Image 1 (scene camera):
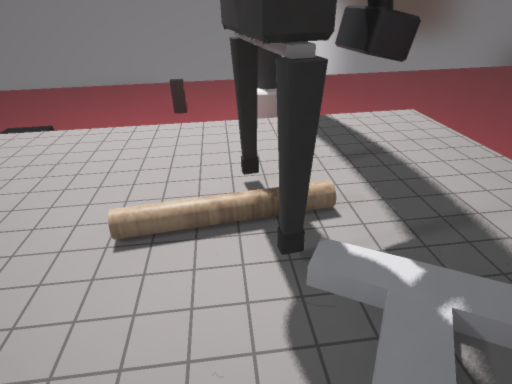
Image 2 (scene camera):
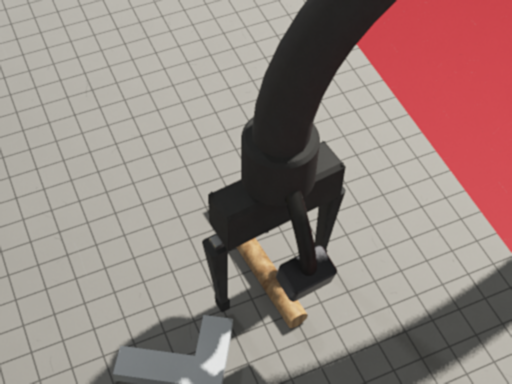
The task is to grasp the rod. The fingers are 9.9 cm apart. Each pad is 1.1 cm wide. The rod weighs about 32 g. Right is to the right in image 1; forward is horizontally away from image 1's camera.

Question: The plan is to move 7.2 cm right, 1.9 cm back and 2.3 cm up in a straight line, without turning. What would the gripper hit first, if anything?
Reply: The T-shaped part
